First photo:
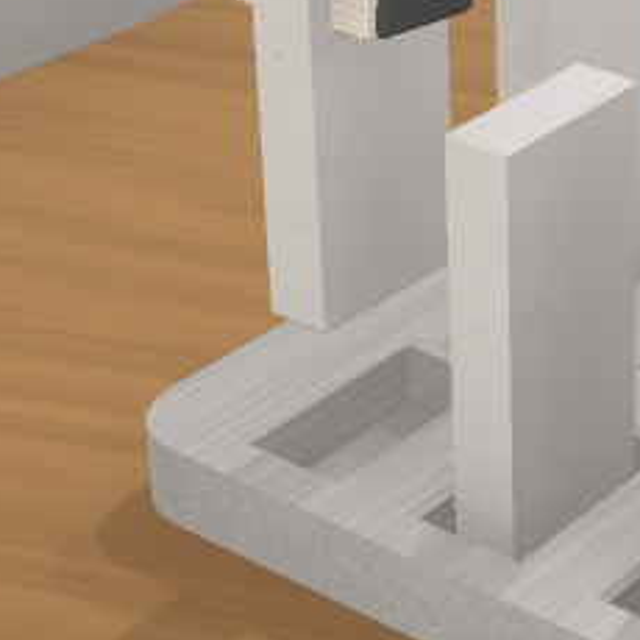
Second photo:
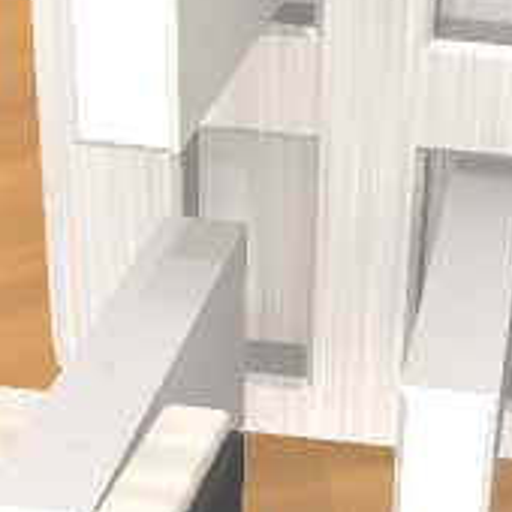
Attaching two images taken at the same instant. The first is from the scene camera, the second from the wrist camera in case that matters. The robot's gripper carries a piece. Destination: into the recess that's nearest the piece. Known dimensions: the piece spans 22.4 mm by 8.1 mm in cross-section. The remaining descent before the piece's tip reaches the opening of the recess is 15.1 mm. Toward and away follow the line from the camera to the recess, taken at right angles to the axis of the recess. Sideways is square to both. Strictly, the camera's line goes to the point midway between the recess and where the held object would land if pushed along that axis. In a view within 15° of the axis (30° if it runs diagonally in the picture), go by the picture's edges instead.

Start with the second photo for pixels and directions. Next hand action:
It's lined up and straight, so slide it straight in.
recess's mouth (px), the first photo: [373, 403]
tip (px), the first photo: [364, 289]
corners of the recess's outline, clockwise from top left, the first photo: [247, 436], [407, 338], [494, 372], [336, 475]
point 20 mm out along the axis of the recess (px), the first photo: [366, 254]
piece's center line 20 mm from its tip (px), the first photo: [358, 133]
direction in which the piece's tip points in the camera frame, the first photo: [-0.01, 0.91, 0.43]
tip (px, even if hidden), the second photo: [207, 319]
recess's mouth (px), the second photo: [243, 261]
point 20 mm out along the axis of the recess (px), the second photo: [203, 342]
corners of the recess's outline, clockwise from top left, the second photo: [178, 131], [309, 144], [303, 382], [182, 369]
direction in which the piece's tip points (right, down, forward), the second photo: [0.08, -0.51, 0.86]
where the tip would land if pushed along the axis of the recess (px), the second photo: [237, 260]
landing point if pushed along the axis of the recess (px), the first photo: [370, 401]
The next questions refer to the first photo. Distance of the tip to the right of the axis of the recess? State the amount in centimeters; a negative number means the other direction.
-0.04
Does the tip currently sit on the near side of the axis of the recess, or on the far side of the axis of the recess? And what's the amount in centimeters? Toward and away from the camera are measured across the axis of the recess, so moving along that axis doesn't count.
0.05 cm to the far side
